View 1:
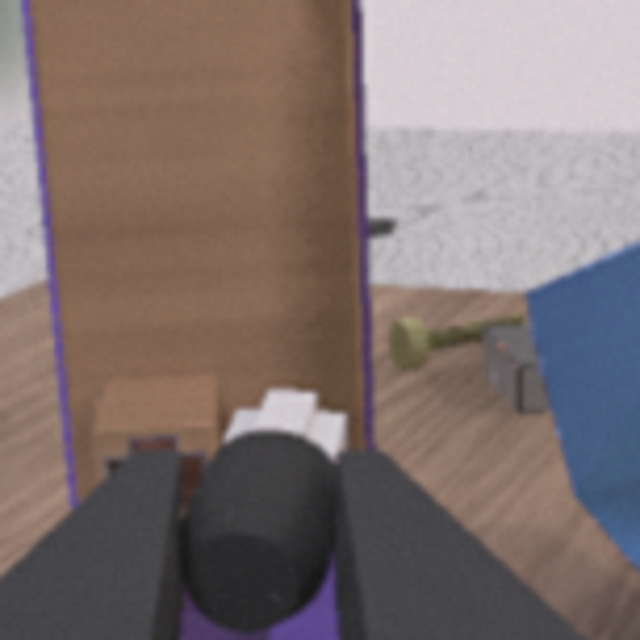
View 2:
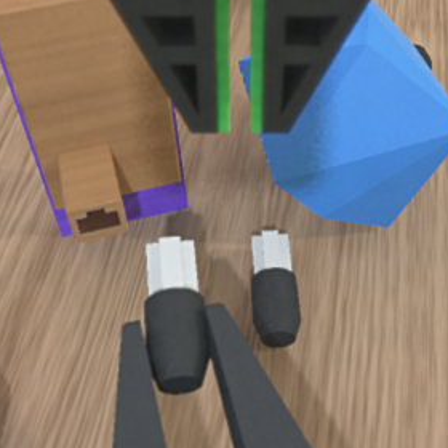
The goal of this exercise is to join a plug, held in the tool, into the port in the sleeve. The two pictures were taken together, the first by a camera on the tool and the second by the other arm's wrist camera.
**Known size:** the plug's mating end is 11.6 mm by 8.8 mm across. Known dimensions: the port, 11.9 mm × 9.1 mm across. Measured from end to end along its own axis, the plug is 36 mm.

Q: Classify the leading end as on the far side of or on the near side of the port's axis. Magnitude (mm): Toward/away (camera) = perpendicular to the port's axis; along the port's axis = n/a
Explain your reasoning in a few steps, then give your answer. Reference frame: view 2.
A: View 2: leading end at [170, 249], port at [98, 222]
View 1: leading end at [292, 439], port at [156, 483]
Let g be the gap along the axis, d the offset away from view 2's camera, and s the offset to the right in view 2
s ≈ 16.7 mm
In view 2 it looks 10.1 mm out along the axis: 0.77 g + 0.63 d - 0.03 s = 10.1
In view 1 it looks -6.6 mm out along the axis: 0.34 g + 0.92 d - 0.18 s = -6.6
Solving: g = 24.3 mm, d = -12.9 mm
So: 12.9 mm to the near side
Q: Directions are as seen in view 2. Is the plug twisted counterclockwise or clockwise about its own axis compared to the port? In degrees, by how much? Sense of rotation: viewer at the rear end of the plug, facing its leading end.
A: 3° clockwise
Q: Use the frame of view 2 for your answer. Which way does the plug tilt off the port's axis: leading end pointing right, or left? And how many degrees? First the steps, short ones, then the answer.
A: Leading end at [170, 249]
30 mm back along its center line: [178, 359]
If it were straight, that would be at [198, 352]
The difference has a component of 21.1 px left
At about 4.45 px/mm, that's 21.1 / 4.45 = 4.7 mm
Its rear end leans asin(4.7 / 30) = 9° that way, so its leading end points right
So: 9° right
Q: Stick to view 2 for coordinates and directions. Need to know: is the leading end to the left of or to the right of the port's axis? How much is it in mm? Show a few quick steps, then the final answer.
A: Leading end at [170, 249], port at [98, 222]
Gap along the axis ≈ 24.1 mm
Pushed straight in, it lands at [151, 179]
Its miss has a component of 61.5 px right
Scale that way ≈ 3.68 px/mm
Offset = 61.5 / 3.68 = 16.7 mm
So: 16.7 mm right
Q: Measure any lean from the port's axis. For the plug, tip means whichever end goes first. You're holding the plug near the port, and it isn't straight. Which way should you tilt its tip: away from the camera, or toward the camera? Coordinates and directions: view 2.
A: away
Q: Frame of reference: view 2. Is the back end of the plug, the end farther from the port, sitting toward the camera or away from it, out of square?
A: Away from it
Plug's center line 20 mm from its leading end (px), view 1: [267, 511]
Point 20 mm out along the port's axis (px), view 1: [149, 542]
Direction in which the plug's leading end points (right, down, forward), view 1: [0.14, -0.40, 0.91]
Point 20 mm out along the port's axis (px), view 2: [110, 280]
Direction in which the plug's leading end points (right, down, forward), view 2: [-0.12, -0.79, 0.60]
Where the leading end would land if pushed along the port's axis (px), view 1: [285, 377]
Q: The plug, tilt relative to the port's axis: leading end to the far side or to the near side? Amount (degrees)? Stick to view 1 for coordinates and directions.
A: 3° to the near side
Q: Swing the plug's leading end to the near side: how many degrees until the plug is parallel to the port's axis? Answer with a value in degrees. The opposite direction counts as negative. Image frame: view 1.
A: -3
